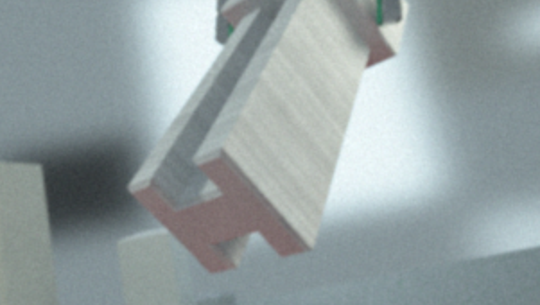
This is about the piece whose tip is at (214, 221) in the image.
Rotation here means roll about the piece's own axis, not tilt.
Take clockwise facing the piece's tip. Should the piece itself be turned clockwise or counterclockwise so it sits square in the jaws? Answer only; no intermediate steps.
clockwise

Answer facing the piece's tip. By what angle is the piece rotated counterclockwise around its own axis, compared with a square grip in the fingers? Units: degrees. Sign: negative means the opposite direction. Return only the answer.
21.7

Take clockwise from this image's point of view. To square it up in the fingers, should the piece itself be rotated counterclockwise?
no

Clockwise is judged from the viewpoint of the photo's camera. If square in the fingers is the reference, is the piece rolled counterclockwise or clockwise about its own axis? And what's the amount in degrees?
counterclockwise, 21.7°
